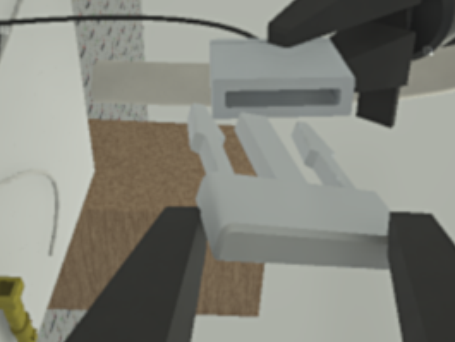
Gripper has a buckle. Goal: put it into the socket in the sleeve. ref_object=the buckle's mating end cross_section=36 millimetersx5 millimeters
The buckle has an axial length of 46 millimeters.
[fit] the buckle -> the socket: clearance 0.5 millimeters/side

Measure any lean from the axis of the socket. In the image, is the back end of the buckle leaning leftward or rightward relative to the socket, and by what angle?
Rightward, 10.4°
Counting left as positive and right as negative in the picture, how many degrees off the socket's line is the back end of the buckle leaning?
-10.4°
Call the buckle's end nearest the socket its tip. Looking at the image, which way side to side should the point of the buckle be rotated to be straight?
Right
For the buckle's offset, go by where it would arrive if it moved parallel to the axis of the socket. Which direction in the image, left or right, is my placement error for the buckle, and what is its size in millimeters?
Left, 11 mm
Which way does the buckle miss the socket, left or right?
left
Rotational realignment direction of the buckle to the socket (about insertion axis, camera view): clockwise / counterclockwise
counterclockwise
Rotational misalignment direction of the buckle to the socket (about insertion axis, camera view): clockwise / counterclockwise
clockwise
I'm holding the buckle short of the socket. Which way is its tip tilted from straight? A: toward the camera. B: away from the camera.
A
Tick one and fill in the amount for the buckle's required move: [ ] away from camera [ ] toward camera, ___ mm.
Away from camera, 12 mm
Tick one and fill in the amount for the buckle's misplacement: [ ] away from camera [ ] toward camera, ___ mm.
Toward camera, 12 mm
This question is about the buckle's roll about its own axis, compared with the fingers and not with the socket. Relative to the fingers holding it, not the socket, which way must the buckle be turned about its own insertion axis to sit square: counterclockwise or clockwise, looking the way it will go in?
Counterclockwise
